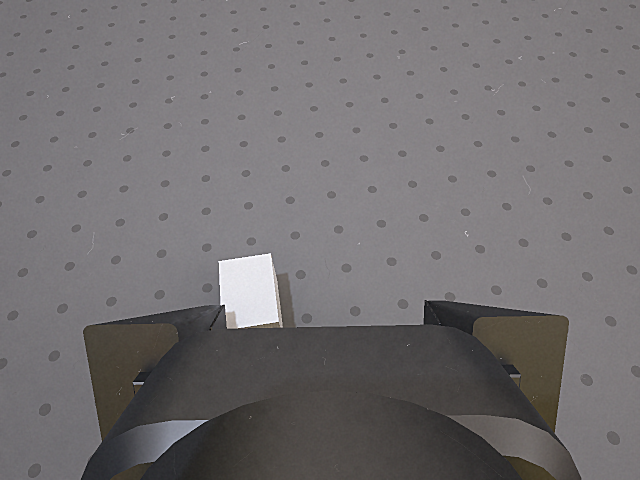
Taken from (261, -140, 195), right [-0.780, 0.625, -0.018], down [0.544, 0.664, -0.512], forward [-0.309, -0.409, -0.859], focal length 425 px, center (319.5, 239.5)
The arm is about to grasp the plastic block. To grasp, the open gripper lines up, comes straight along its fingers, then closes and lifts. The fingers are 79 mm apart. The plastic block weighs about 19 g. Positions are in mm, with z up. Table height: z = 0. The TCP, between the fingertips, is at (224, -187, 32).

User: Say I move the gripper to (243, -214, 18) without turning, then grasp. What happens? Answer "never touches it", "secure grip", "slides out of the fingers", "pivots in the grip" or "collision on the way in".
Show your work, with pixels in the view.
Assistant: Open fingertips: (164, 311) and (342, 307)
Their height above the table: 18 mm
Way in: clear.
The fingers overlap it by 16 mm from their tips.
Width at the pads: 25 mm
Once gripped, the pads press on it head-on.
Weight: about 19 g
Center of mass: (252, 302)
The pads can hold that.
Answer: secure grip
